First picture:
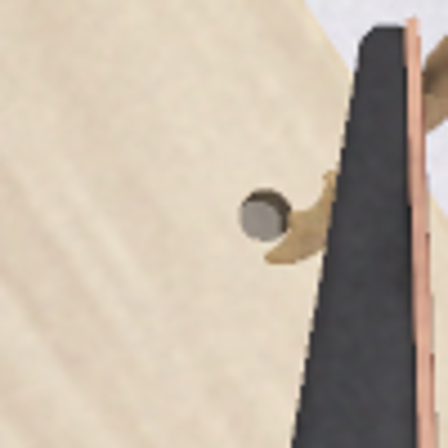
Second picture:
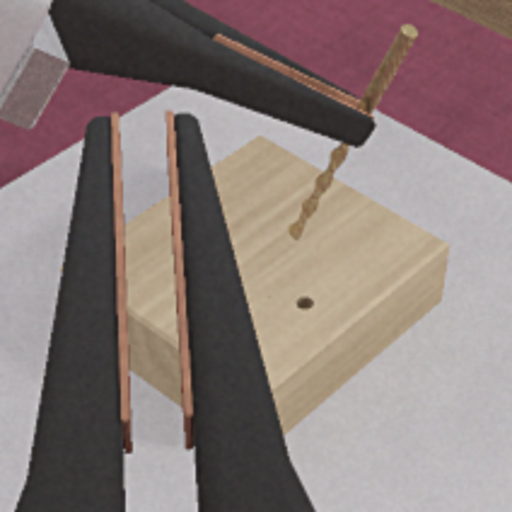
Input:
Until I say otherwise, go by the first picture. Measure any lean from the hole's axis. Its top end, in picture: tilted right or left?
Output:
right

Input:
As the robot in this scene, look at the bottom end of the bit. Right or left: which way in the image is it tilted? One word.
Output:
left

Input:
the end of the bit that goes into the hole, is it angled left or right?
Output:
left

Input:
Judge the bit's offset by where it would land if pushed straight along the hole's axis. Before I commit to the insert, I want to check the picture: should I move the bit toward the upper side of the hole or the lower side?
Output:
Move it toward the upper side in the picture.

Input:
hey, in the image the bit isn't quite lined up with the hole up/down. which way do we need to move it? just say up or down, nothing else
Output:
up

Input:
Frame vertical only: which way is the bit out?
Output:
Toward the bottom

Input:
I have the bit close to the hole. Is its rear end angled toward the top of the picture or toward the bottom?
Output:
Top

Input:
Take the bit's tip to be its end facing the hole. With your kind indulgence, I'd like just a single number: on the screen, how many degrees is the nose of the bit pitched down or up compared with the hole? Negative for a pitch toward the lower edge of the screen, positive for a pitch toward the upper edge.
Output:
-15°
